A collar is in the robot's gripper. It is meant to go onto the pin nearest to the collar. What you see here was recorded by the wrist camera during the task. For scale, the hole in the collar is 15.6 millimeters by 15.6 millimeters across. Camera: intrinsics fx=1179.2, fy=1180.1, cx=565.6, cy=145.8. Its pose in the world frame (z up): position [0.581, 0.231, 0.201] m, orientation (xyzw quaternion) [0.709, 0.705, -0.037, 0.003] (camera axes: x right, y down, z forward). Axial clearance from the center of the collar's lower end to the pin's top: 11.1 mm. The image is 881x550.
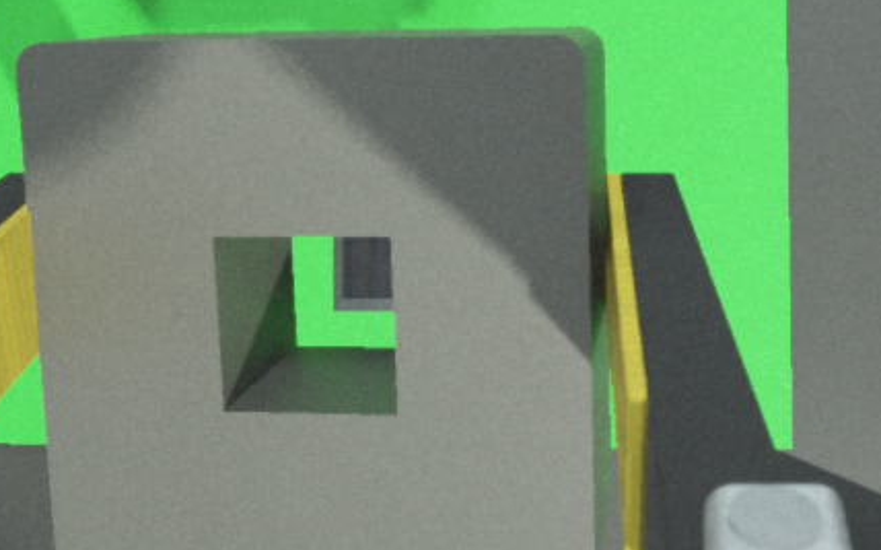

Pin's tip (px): (375, 265)
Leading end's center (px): (367, 272)
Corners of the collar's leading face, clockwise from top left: (121, 33), (604, 25), (612, 509), (154, 494)
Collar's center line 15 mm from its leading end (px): (320, 313)
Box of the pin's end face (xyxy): [342, 232, 408, 298]
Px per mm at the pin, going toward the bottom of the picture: 9.1
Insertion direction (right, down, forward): [0.06, 0.05, 1.00]
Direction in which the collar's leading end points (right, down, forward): [0.12, -0.14, 0.98]
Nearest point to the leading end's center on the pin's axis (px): (351, 271)
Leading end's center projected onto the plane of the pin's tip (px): (390, 266)
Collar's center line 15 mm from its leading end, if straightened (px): (330, 282)
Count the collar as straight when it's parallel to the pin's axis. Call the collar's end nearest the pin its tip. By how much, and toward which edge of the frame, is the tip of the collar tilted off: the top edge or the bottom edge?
11° toward the top edge
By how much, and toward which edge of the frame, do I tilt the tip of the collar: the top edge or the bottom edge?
11° toward the bottom edge
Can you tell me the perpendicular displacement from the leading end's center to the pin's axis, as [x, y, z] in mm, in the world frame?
[-0.1, -1.7, 0.0]
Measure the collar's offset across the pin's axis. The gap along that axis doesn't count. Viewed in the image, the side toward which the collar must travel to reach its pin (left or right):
Left
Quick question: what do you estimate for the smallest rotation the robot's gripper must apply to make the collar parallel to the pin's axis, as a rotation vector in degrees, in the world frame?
[-4, -11, 0]
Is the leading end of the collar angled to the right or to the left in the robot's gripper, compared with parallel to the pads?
Right
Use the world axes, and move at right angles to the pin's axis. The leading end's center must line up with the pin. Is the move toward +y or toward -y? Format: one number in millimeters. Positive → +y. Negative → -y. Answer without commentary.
-1.7
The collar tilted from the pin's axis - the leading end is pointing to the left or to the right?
Right
